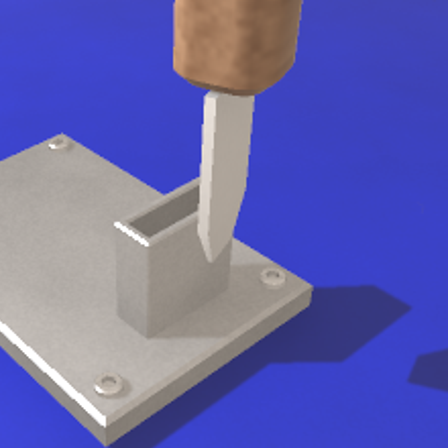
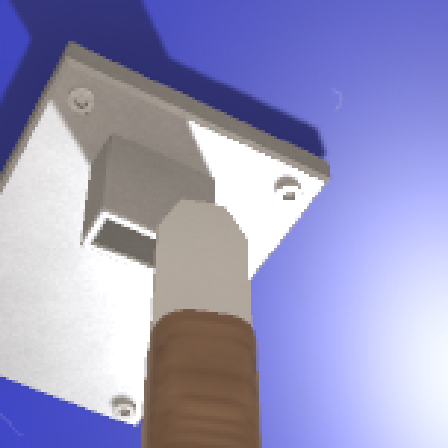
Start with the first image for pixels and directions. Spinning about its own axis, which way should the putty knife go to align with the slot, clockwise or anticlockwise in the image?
It should go clockwise.
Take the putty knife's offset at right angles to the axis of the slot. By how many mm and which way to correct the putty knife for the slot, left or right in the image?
7 mm left
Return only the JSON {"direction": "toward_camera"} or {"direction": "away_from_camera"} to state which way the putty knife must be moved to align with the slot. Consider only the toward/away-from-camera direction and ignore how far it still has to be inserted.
{"direction": "away_from_camera"}
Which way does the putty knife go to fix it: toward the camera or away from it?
Away from the camera, 11 mm.
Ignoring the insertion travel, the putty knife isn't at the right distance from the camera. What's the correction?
Move it farther from the camera.
